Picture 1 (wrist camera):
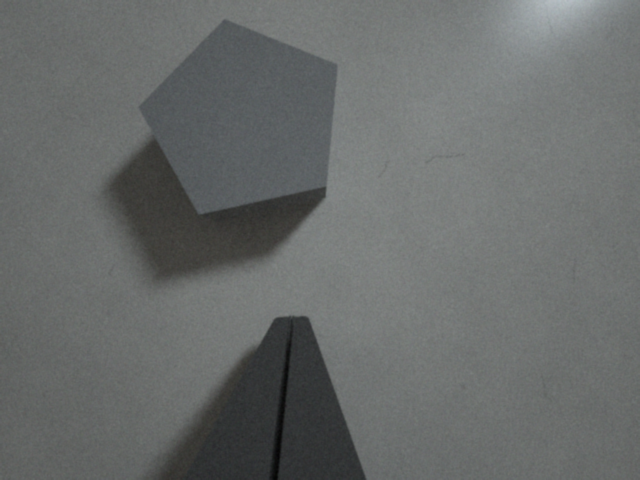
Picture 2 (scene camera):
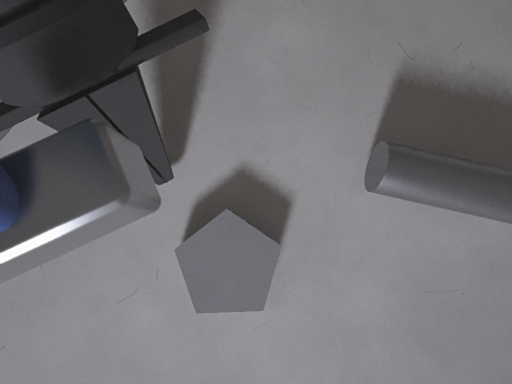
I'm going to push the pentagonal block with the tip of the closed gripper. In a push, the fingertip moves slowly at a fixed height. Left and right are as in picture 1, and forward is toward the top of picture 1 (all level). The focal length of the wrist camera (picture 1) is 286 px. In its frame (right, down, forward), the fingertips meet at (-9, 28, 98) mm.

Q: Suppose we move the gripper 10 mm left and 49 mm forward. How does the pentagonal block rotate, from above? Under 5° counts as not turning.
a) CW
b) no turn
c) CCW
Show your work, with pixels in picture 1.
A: The push goes from (292, 320) to (265, 182).
In picture 1, it goes mostly up.
The center of mass is at (250, 127).
The push's line passes through the center of mass.
Pushing up, through the center of mass, slides it with almost no turn.
Answer: b
